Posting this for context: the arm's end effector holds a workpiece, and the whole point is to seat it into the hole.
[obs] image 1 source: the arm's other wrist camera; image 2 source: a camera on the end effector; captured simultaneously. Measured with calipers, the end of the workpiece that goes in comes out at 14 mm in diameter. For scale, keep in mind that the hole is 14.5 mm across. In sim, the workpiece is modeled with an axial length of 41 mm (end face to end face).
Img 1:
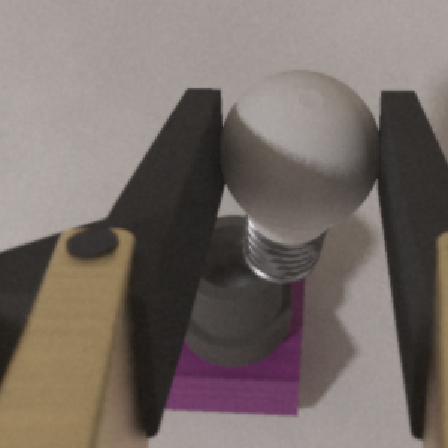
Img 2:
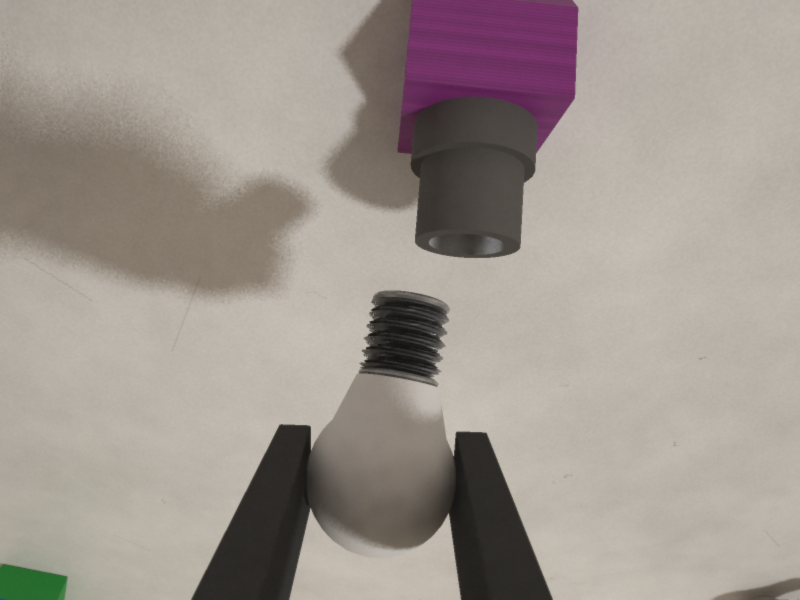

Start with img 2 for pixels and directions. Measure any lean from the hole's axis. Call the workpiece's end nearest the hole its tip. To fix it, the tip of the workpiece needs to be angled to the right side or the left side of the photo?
It needs to be angled to the left side.
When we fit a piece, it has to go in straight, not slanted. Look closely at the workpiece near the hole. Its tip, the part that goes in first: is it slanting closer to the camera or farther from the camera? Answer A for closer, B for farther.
B
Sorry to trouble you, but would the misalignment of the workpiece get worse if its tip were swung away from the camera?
Yes
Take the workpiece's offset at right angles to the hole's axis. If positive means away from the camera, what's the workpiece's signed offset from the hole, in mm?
-7.5 mm
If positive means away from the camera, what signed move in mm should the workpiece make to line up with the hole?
+7.5 mm
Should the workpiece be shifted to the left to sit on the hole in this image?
No
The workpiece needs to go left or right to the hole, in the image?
Right
